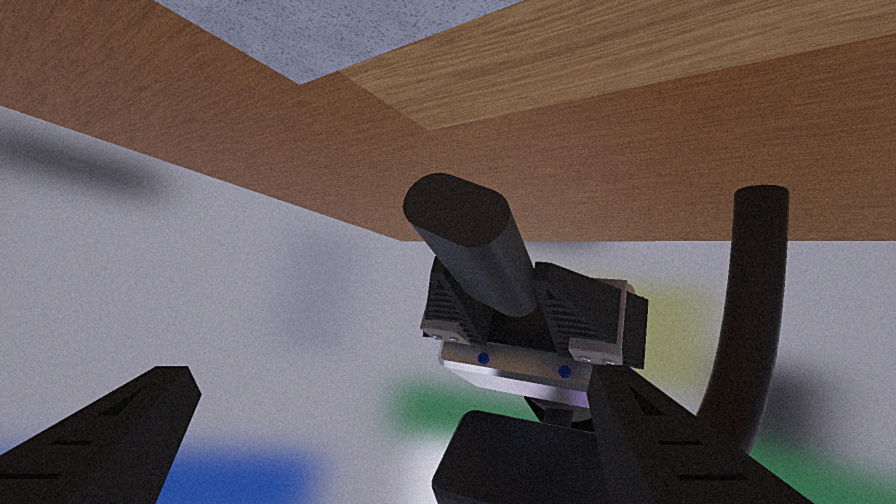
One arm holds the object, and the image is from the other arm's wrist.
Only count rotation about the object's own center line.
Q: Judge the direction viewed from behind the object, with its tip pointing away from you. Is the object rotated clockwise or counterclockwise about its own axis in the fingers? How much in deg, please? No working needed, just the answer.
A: counterclockwise, 19 degrees
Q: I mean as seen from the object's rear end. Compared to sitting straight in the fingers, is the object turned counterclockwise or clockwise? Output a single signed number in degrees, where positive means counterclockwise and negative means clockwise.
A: 19
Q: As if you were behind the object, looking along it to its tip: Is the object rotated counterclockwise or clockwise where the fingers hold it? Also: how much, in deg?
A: counterclockwise, 19 degrees
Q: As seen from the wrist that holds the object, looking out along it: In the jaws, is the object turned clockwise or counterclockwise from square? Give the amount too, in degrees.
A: counterclockwise, 19 degrees
